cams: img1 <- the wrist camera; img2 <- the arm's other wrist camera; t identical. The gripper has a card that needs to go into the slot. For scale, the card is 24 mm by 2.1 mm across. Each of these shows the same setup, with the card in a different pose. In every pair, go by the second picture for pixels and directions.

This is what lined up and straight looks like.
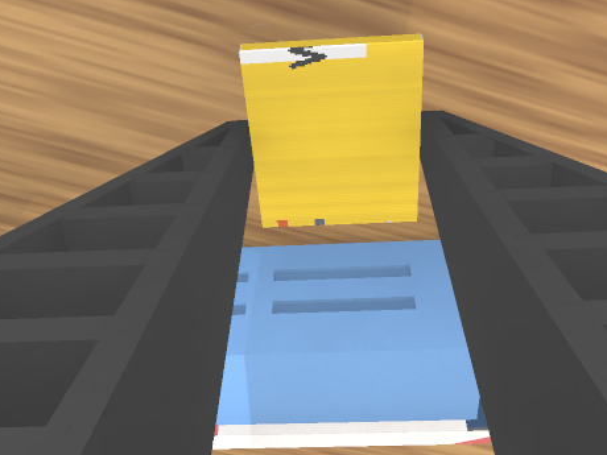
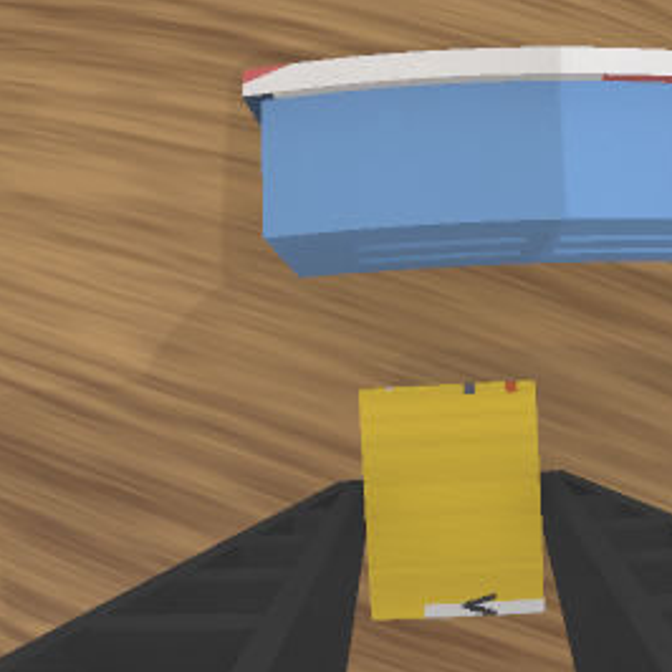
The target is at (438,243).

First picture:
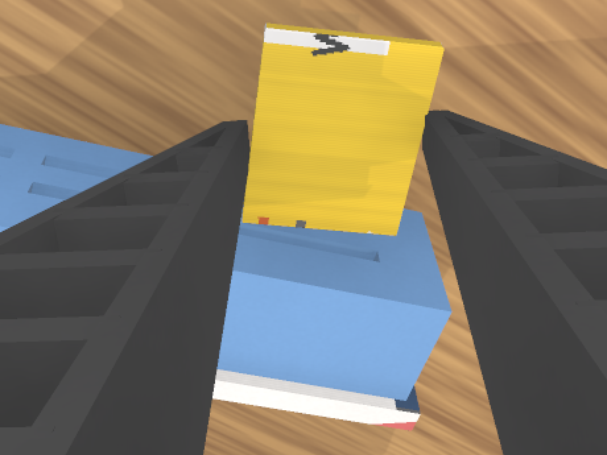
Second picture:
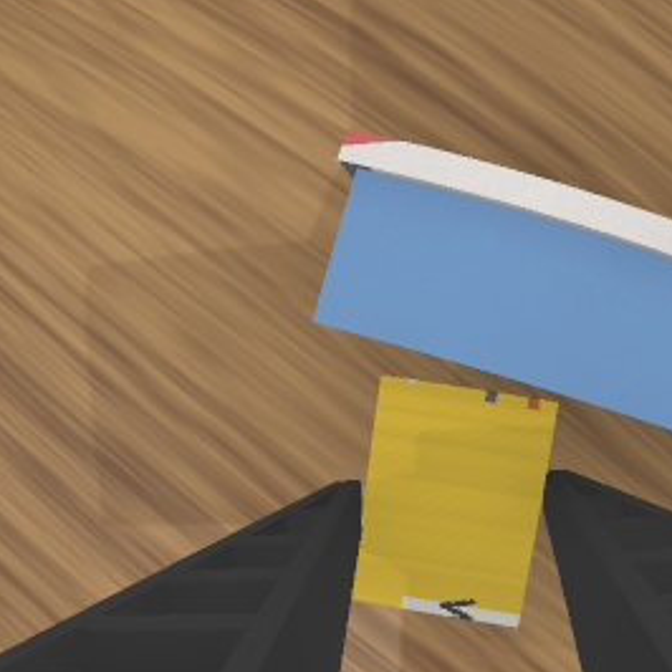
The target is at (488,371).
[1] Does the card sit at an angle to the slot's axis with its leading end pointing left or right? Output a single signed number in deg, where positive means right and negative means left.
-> -8
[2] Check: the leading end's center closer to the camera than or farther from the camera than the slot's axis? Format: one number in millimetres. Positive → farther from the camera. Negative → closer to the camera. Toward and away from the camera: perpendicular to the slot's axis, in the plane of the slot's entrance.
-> 0.9
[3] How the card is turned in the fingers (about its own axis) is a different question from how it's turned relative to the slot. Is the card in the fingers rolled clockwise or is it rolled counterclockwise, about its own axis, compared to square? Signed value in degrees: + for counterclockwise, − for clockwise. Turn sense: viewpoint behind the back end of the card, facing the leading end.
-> 3
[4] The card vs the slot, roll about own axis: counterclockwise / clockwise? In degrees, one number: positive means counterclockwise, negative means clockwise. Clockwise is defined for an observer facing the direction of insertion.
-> 0
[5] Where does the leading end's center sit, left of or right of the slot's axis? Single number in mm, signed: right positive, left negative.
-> -1.8
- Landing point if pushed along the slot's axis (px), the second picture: (475,367)
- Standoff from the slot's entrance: 2.8 mm

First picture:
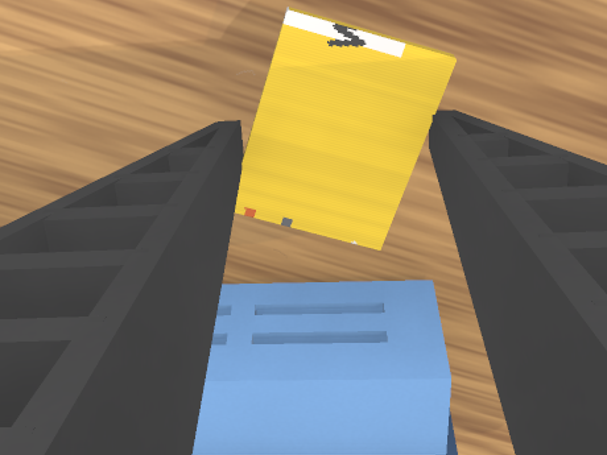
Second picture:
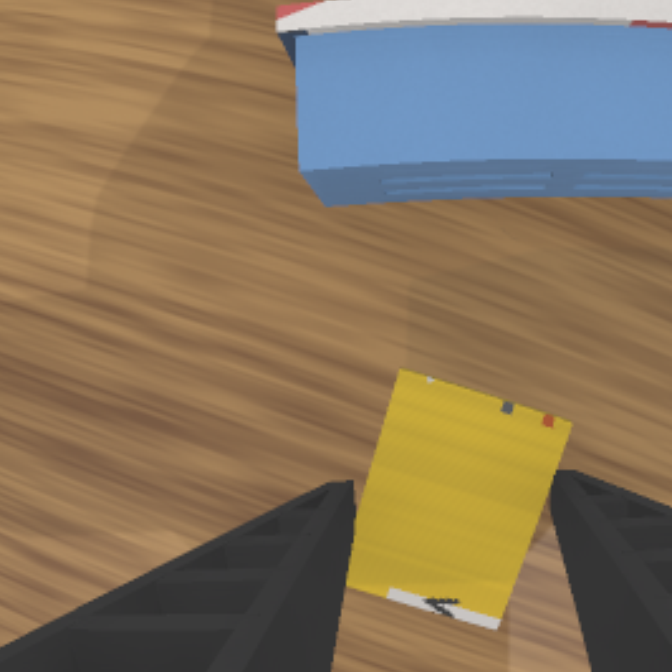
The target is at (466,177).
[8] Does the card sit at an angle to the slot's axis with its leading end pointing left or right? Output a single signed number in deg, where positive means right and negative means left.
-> 20
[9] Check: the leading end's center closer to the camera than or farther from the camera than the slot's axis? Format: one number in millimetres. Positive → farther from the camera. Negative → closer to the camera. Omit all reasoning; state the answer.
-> -7.7
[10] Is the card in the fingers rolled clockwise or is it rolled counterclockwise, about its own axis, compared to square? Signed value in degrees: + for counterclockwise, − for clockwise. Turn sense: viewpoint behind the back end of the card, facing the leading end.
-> 1
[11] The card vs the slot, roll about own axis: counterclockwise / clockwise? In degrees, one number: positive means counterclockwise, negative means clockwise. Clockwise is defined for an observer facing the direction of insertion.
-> 1
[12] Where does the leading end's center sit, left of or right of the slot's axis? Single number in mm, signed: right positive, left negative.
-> 1.3
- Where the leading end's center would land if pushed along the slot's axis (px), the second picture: (475,163)
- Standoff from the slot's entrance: 31.2 mm

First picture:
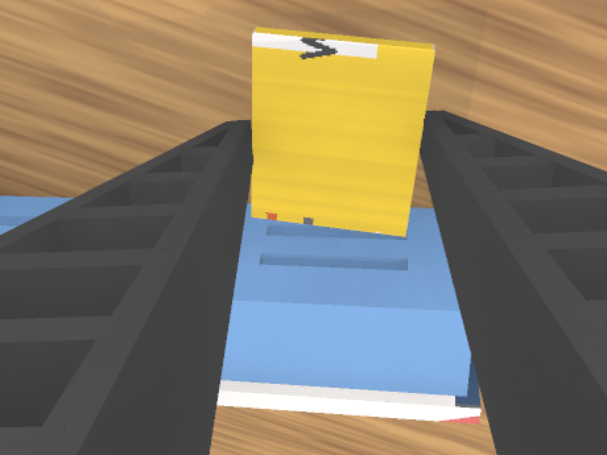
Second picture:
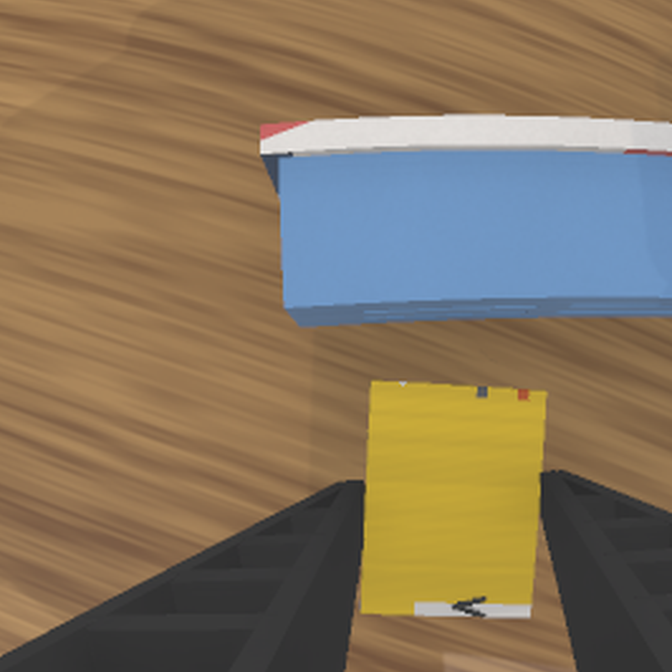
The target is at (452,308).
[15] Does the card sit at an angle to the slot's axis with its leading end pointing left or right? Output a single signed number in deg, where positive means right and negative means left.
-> 6
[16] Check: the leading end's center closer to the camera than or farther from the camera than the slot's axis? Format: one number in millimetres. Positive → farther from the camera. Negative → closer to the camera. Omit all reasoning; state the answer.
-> -3.0
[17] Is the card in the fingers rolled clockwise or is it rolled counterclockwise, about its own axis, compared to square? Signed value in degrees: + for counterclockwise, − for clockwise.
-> -7
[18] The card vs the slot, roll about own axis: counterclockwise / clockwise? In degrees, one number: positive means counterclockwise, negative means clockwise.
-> -1
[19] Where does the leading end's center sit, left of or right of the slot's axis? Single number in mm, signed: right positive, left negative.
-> 0.4
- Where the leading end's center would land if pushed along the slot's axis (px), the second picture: (455,306)
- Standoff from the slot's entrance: 10.9 mm
